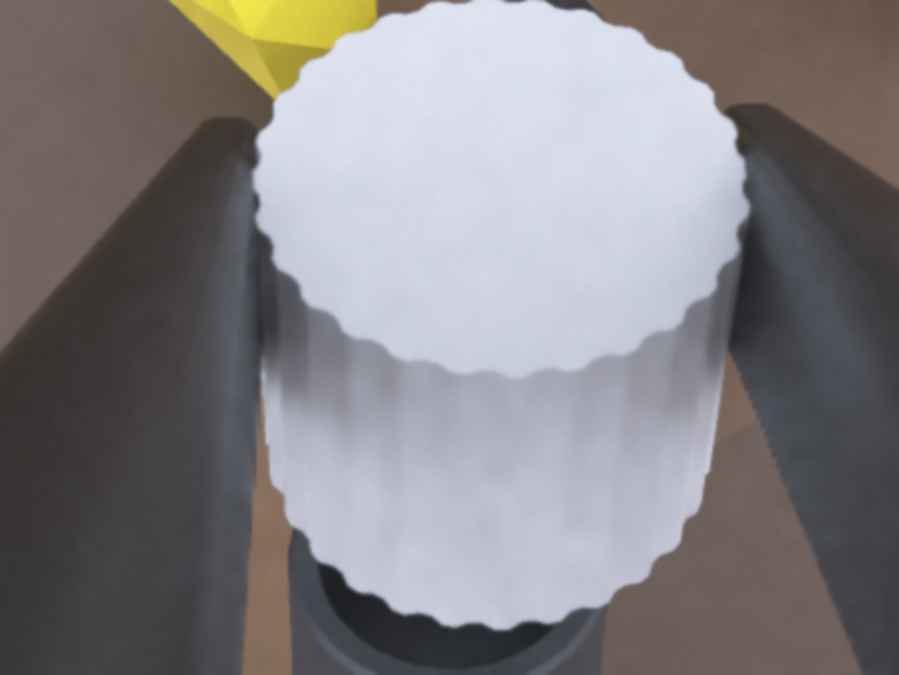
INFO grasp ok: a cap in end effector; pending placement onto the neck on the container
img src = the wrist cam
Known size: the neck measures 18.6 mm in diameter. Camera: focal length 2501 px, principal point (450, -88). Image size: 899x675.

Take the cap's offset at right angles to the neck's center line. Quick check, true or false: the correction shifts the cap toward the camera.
True

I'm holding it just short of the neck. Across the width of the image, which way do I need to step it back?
To the left.

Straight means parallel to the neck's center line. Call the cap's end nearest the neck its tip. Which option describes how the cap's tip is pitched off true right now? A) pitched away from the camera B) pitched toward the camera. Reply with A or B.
A
